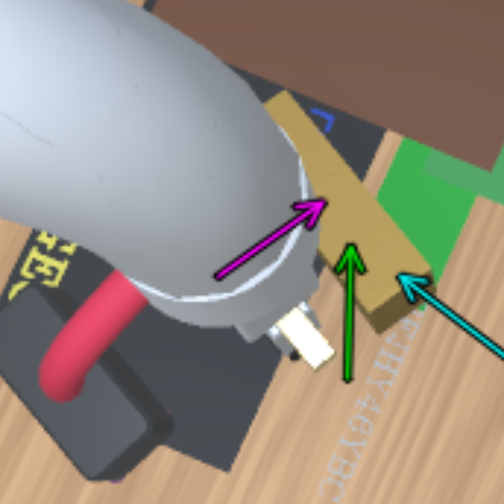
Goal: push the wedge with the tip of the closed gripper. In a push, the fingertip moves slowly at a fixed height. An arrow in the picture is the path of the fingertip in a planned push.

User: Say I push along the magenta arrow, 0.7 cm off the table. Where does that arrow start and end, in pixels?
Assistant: From (217, 276) to (321, 203)

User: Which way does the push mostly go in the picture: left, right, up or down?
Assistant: right

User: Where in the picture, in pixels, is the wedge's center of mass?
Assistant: (350, 232)

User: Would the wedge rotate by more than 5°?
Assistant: Yes.
